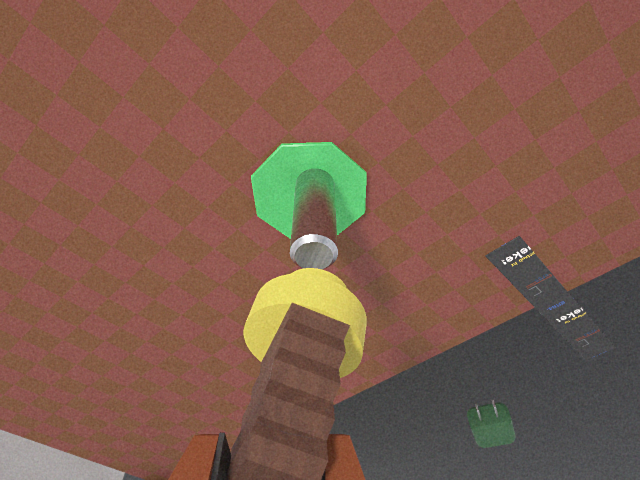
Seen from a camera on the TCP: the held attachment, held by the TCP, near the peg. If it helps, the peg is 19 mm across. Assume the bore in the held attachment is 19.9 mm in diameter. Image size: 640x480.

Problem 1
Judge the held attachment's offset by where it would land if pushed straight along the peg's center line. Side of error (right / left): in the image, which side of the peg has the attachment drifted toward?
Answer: Right
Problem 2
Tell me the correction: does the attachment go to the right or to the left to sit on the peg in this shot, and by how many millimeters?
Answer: To the left, 1.1 millimeters
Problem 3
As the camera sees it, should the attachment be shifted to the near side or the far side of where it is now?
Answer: the far side
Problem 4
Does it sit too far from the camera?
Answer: No.
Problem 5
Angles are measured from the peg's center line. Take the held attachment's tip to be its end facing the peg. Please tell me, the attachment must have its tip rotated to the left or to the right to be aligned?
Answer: To the left.
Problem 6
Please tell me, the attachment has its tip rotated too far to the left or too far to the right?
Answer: Too far to the right.
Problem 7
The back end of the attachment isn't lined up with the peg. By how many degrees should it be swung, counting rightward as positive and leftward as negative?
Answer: +10.5°
